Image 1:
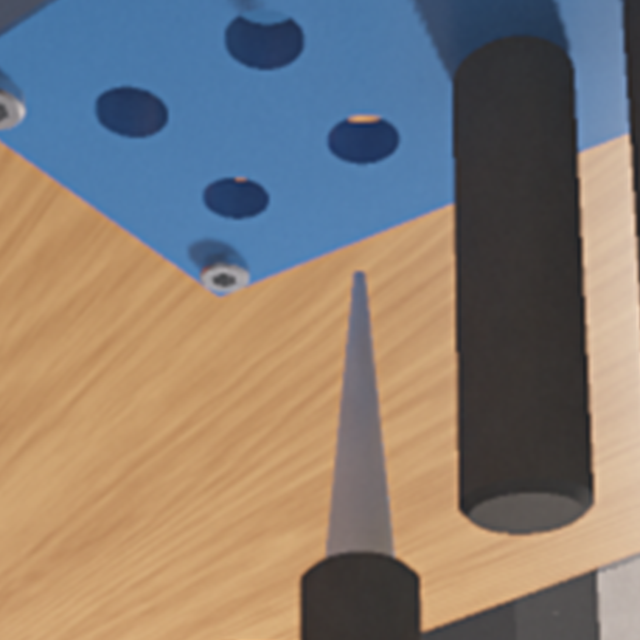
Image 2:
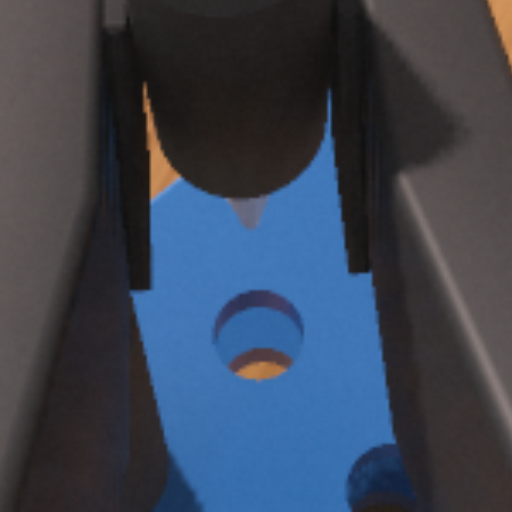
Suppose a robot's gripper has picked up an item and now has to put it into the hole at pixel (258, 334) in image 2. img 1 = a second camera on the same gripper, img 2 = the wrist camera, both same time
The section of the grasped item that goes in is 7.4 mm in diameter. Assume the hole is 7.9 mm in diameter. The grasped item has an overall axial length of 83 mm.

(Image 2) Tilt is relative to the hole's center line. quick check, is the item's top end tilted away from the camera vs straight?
no

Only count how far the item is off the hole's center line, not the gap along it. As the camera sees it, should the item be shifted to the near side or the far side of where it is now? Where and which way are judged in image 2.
the near side

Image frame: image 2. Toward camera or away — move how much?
6.4 mm toward the camera.

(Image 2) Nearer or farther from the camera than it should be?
farther
